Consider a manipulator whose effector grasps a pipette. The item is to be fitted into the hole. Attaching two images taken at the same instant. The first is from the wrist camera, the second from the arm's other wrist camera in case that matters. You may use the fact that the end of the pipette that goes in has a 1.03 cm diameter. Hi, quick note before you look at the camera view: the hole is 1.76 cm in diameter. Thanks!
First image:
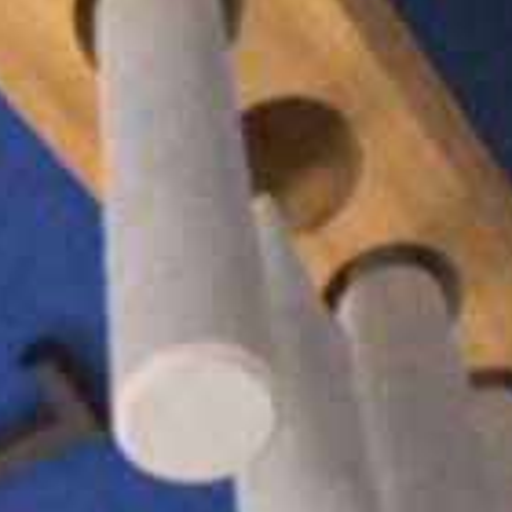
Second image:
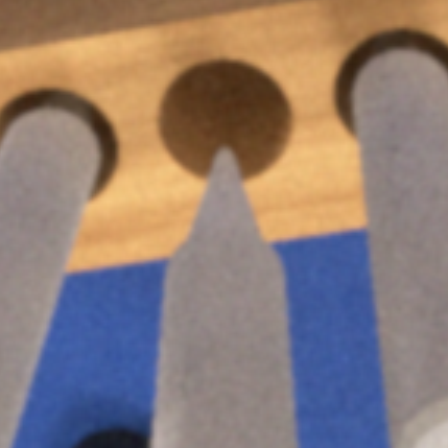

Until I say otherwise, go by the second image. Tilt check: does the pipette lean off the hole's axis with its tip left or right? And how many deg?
left, 3.1°
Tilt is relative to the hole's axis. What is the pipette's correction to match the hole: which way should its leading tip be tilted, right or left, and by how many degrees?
Right, 3.1 degrees
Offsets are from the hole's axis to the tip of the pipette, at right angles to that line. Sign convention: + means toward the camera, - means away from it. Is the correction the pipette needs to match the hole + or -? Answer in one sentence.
The correction is +.
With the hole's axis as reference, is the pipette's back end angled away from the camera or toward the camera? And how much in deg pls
away, 1.4°
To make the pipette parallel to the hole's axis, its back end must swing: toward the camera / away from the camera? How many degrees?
toward, 1.4°
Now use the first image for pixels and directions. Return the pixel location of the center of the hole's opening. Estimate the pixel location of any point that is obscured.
(282, 171)
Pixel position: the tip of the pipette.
(264, 202)
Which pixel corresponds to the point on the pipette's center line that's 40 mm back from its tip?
(300, 452)
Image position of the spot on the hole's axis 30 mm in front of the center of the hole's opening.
(314, 330)
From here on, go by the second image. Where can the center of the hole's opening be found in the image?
(225, 121)
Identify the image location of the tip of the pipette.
(225, 155)
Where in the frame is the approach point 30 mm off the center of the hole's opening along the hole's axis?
(210, 250)
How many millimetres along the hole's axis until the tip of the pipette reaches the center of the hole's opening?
4 mm
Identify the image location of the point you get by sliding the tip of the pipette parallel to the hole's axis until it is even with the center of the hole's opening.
(226, 141)
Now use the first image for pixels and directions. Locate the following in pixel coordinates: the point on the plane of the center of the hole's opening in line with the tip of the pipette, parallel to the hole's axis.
(260, 184)
